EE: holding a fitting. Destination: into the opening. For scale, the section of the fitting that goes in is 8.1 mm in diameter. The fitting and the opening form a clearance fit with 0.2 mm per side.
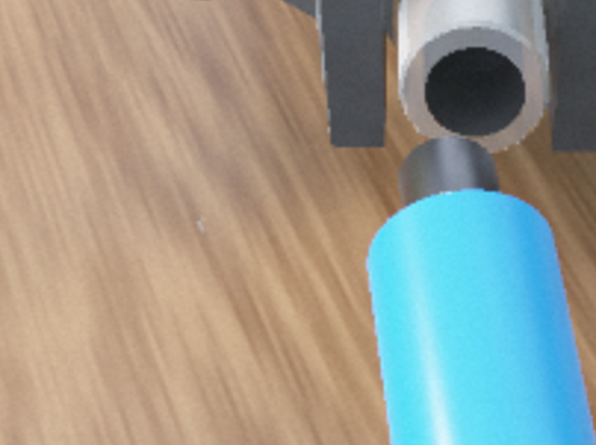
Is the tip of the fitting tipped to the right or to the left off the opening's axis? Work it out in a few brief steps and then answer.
Tip at (446, 171)
20 mm back along its center line: (481, 370)
If it were straight, that would be at (452, 347)
The difference has a component of 27.6 px to the right
At about 13.33 px/mm, that's 27.6 / 13.33 = 2.1 mm
Its rear end leans asin(2.1 / 20) = 6° that way, so its tip points to the left
Answer: Left
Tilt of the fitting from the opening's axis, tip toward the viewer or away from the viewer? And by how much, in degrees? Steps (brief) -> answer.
If it were straight, the fitting would be seen about 38° from end-on
It's seen about 46° from end-on
Its rear end leans 46 - 38 = 8° away from the viewer, so its tip points toward the viewer
Answer: Toward, 8°
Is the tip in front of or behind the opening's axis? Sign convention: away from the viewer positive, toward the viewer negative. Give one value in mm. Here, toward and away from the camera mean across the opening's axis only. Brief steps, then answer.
Tip at (446, 171), opening at (475, 93)
Gap along the axis ≈ 7.2 mm
Pushed straight in, it lands at (445, 116)
Its miss has a component of 22.8 px away from the viewer
Scale that way ≈ 10.39 px/mm
Offset = 22.8 / 10.39 = 2.2 mm
Answer: 2.2
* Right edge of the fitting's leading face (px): (493, 167)
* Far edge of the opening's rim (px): (476, 136)
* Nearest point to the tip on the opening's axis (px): (477, 148)
